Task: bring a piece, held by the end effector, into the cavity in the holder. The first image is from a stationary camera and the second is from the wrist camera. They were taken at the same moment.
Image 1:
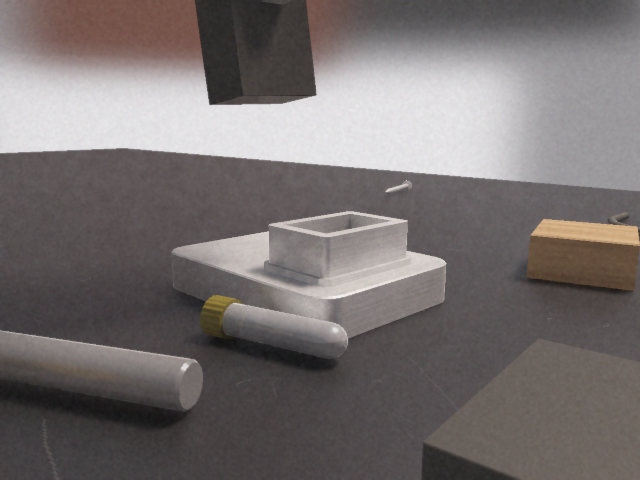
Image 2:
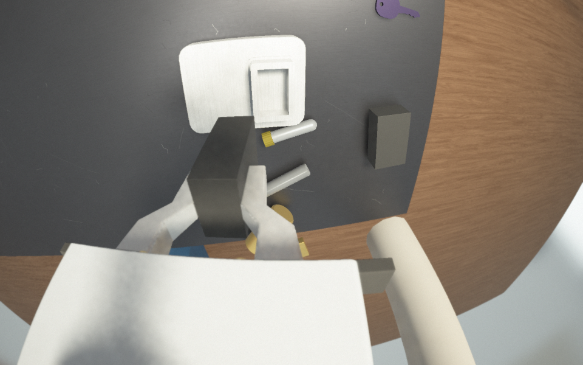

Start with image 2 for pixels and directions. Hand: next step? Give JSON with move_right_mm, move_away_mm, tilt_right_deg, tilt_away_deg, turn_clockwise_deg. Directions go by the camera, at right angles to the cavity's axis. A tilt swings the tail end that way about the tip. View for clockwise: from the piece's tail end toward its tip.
{"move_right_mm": 26.8, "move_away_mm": -15.0, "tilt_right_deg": 8, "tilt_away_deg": -1, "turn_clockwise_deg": 0}
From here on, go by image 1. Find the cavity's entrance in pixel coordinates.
(339, 222)
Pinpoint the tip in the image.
(264, 100)
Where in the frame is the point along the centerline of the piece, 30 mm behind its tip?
(254, 20)
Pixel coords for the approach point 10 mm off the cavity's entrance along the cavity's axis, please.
(340, 197)
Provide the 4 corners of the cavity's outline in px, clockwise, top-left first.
(283, 224), (350, 213), (393, 220), (326, 233)
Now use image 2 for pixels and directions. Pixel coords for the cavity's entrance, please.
(273, 93)
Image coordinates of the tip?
(239, 142)
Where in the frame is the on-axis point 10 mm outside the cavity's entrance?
(274, 97)
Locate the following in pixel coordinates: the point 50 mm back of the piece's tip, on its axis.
(222, 196)
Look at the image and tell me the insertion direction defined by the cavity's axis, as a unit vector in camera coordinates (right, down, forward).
[-0.15, -0.60, 0.78]
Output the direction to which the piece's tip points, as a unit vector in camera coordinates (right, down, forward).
[0.00, -0.63, 0.77]
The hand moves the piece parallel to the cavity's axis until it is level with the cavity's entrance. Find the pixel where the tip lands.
(240, 114)
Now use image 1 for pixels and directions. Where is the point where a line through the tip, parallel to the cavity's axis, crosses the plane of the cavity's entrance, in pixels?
(265, 218)
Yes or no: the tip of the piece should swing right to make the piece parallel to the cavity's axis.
No
